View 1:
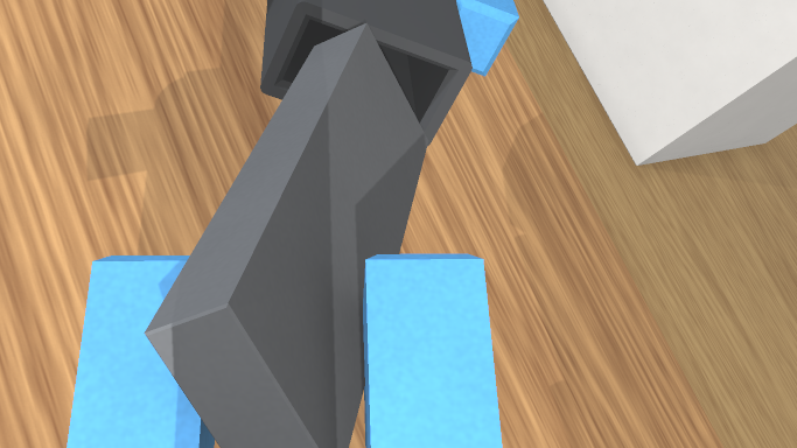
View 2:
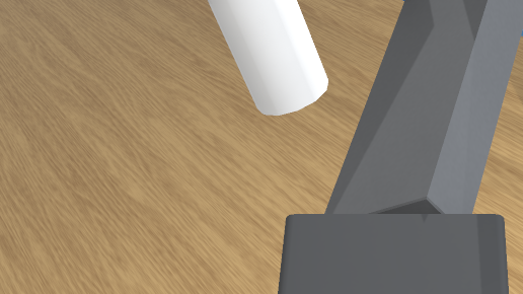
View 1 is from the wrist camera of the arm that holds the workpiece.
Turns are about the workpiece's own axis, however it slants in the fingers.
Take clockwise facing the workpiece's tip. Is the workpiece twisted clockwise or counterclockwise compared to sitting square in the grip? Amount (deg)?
28 degrees clockwise
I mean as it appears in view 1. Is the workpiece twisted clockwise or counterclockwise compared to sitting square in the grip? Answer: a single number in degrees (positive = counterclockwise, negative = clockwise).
28
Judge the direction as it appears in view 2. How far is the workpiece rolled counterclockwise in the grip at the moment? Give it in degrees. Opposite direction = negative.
-28
